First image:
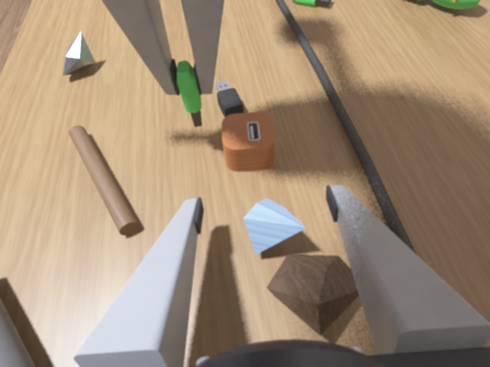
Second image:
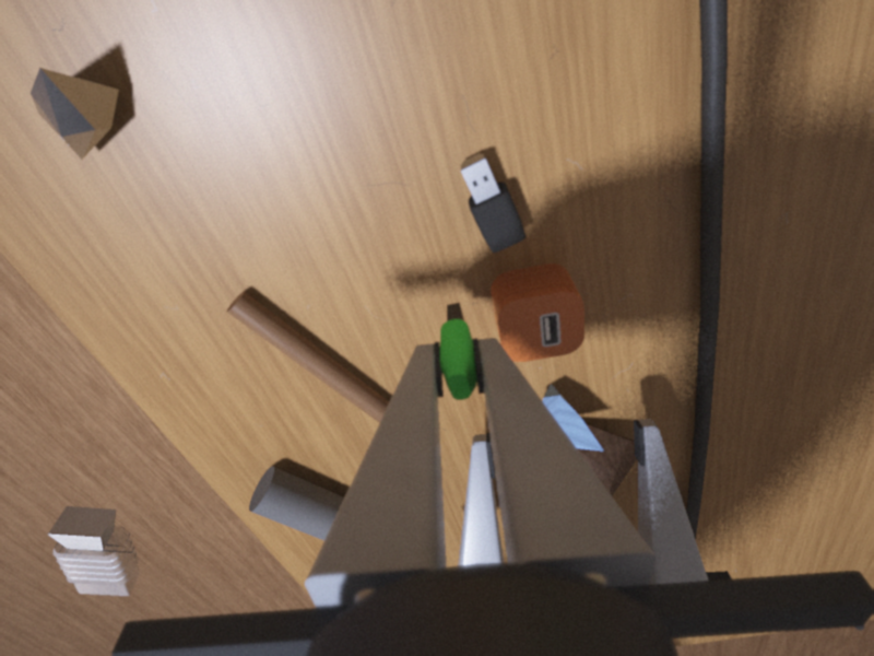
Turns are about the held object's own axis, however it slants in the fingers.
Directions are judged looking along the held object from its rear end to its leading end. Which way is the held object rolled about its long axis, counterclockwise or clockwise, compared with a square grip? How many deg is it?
9 deg counterclockwise

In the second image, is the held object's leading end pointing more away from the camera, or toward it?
Away

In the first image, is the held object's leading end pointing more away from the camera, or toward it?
Away
